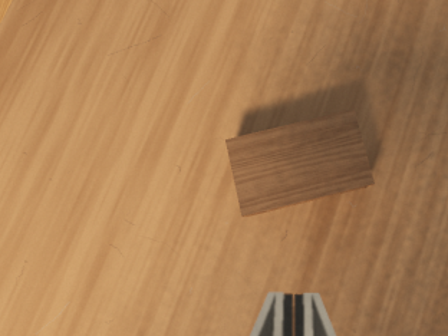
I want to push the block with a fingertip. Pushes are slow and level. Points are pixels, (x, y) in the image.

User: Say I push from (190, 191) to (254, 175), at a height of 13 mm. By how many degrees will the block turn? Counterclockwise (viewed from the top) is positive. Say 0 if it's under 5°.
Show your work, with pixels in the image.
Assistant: In the image, it goes mostly right.
The center of mass is at (298, 164).
The push's line passes through the center of mass.
Pushing right, through the center of mass, slides it with almost no turn.
Answer: 0
